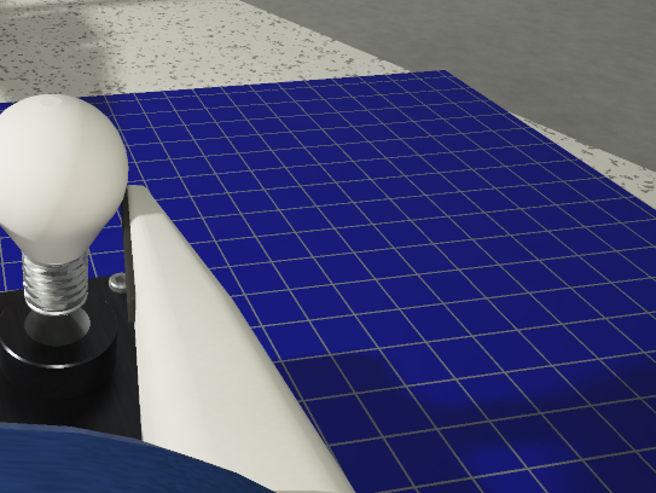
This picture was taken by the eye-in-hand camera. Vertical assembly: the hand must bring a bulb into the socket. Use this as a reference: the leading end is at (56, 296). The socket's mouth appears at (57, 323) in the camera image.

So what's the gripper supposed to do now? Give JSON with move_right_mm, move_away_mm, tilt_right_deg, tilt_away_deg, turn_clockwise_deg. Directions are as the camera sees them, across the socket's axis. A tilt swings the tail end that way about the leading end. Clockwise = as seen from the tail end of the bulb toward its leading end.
{"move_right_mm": 0.1, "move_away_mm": 0.0, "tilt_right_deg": 0, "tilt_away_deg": 0, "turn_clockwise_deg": 0}
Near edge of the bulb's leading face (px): (56, 317)
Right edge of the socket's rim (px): (89, 321)
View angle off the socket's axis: 49°

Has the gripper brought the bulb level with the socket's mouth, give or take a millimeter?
No
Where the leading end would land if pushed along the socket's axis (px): (56, 323)
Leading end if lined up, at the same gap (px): (56, 296)
